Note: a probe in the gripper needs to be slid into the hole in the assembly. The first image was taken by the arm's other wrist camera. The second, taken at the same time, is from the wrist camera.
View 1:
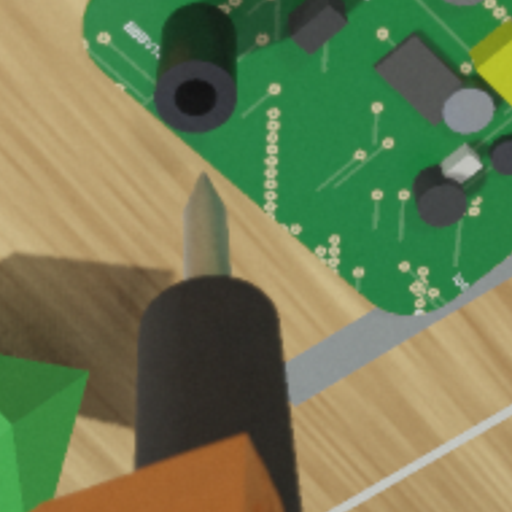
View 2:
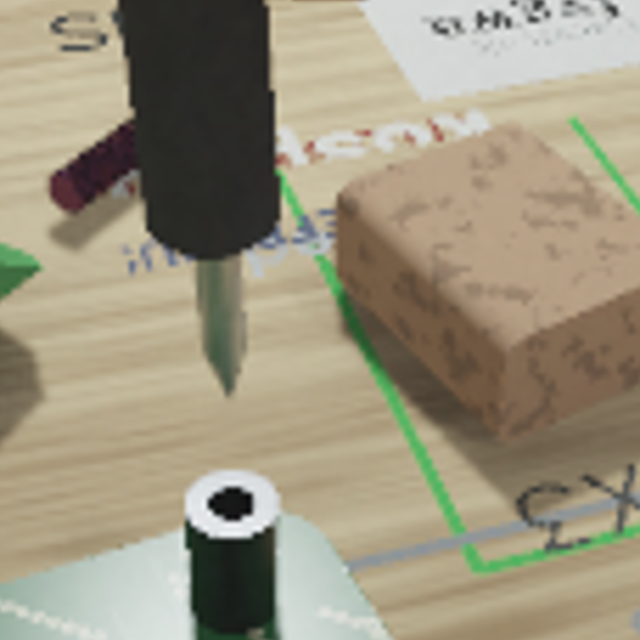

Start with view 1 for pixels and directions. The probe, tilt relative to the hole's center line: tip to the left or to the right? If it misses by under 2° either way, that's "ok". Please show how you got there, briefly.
Tip at [203, 173]
30 mm back along its center line: [214, 439]
If it were straight, that would be at [194, 429]
The difference has a component of 20.7 px to the right
At about 14.66 px/mm, that's 20.7 / 14.66 = 1.4 mm
Its back end leans asin(1.4 / 30) = 3° that way, so its tip points to the left
Final answer: Left
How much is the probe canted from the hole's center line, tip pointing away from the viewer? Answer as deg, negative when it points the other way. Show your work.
If it were straight, the probe would be seen about 34° from end-on
It's seen about 36° from end-on
Its back end leans 36 - 34 = 2° away from the viewer, so its tip points toward the viewer
Final answer: -2
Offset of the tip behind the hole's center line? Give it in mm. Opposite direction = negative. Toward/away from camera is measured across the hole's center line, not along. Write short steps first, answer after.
View 1: tip at [203, 173], hole at [195, 97]
View 2: tip at [229, 396], hole at [232, 503]
Let g be the gap along the axis, d the offset away from view 1's camera, and s the offset to the right in view 1
s ≈ 1.0 mm
In view 1 it looks 6.9 mm out along the axis: 0.51 g + 0.86 d - 0.01 s = 6.9
In view 2 it looks 0.0 mm across the axis (right is positive): -0.91 d - 0.41 s = 0.0
Solving: g = 14.3 mm, d = -0.5 mm
Final answer: -0.5
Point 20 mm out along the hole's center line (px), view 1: [189, 216]
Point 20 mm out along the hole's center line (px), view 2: [228, 335]
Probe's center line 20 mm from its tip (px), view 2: [212, 211]
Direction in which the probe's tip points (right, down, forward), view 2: [0.09, 0.83, 0.55]
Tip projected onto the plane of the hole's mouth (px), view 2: [231, 512]
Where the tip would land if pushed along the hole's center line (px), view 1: [205, 94]
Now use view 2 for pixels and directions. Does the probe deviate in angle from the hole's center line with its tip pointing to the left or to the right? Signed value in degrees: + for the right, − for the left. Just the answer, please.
3
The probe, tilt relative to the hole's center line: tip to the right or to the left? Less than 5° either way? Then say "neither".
neither
